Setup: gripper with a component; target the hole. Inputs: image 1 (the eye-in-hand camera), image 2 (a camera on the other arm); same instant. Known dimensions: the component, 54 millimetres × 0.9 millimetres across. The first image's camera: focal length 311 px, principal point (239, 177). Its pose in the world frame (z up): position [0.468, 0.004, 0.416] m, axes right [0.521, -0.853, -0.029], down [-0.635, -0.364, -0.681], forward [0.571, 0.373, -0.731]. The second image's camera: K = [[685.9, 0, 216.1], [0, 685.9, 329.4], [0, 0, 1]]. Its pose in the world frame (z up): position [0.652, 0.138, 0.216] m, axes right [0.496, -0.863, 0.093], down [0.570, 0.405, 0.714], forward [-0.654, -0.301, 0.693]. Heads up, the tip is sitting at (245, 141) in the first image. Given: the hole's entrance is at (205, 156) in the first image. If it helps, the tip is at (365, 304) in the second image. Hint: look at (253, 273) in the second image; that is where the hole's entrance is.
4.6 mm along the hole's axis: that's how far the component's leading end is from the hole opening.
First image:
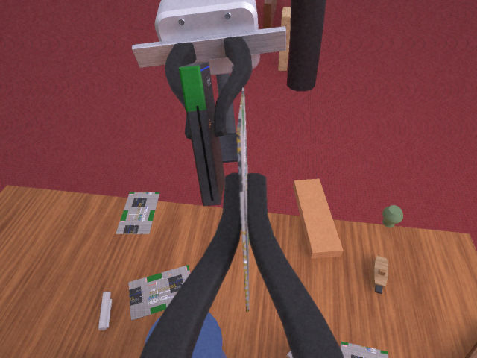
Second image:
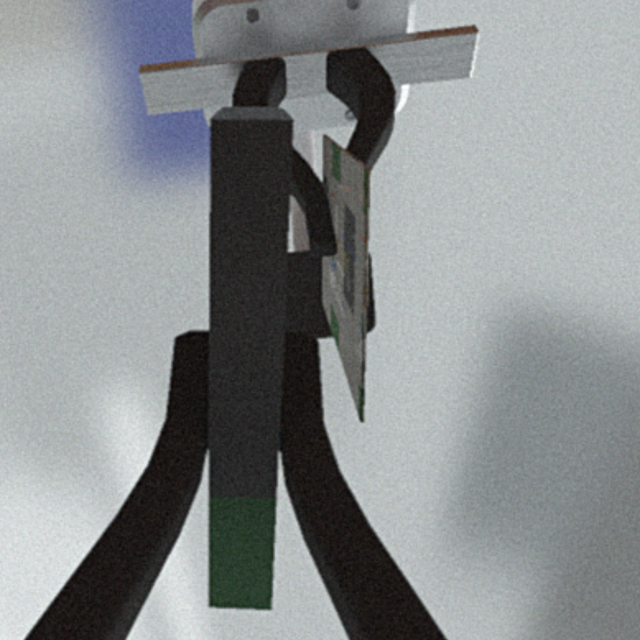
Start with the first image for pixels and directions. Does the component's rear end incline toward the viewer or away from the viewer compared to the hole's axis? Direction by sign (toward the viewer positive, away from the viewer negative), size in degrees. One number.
0
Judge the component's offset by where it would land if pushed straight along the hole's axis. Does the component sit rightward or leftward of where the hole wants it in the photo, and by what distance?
Rightward, 19 mm
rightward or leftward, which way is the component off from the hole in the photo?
rightward
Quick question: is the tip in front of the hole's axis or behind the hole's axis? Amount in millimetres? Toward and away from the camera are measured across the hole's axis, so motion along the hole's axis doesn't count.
in front, 14 mm
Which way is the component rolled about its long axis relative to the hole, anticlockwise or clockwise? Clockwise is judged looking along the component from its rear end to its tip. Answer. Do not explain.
clockwise
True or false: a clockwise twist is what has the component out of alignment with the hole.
True
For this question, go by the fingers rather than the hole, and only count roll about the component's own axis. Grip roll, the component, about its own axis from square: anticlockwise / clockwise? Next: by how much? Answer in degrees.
anticlockwise, 3°
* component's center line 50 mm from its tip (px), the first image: (244, 180)
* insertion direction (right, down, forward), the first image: [0.02, -0.39, 0.92]
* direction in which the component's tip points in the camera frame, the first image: [0.02, -0.39, 0.92]
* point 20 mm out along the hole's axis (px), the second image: (253, 249)
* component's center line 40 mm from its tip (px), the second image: (341, 256)
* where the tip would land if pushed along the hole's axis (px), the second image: (368, 311)
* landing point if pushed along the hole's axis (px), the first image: (245, 139)
